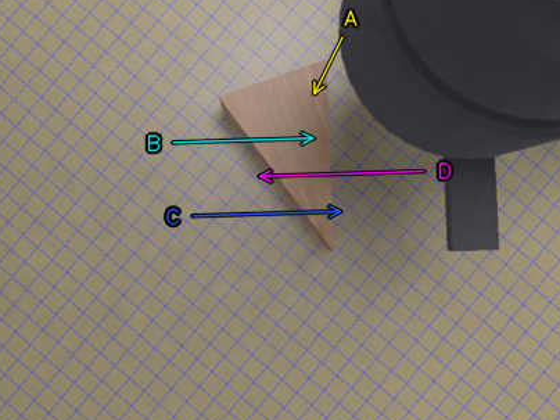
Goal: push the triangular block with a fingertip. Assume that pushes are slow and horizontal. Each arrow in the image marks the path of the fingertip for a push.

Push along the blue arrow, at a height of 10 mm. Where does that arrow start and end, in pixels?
From (192, 215) to (340, 211)

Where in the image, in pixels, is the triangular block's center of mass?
(291, 139)

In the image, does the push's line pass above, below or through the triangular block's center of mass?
Below it

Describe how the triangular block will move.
It slides, and turns counterclockwise by about 30° (seen from above).
